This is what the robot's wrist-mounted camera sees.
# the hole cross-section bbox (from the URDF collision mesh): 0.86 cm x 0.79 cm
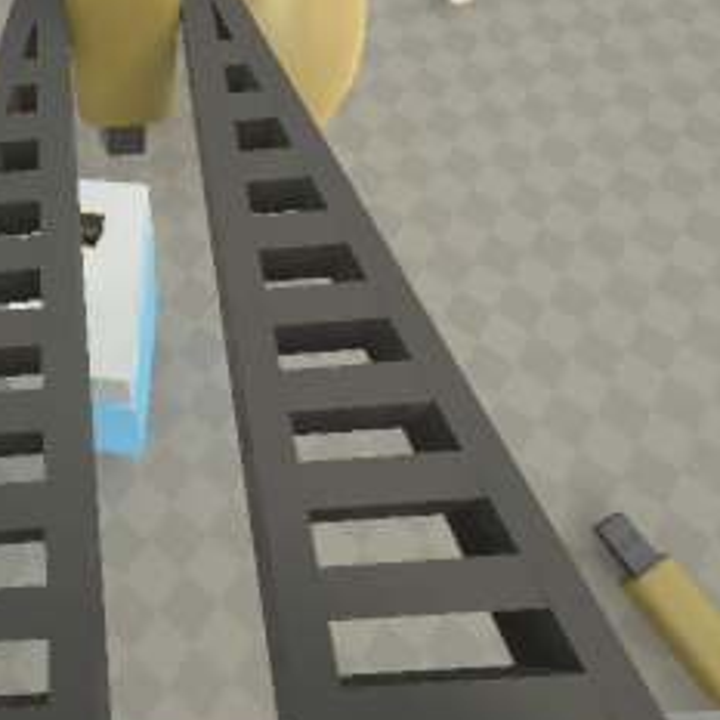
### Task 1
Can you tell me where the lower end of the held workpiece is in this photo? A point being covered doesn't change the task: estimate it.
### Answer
[124, 135]
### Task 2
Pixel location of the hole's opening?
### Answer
[83, 229]
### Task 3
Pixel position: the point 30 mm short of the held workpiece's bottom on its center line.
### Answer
[122, 17]
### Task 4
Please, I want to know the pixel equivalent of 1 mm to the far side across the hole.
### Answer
4.2
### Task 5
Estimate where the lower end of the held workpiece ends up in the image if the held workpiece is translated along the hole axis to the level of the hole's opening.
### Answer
[137, 268]
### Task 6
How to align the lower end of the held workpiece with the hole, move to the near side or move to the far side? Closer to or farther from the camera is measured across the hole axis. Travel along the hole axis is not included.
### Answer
far side
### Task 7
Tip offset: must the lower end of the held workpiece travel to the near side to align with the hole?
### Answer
no
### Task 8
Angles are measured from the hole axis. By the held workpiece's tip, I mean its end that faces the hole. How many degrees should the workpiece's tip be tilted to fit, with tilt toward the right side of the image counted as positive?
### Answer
2.4°
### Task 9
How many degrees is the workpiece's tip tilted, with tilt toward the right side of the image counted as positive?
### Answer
-2.4°
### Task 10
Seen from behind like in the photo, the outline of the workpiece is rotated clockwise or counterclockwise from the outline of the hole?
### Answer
counterclockwise
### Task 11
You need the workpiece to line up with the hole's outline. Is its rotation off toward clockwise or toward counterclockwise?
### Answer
It's off toward counterclockwise.
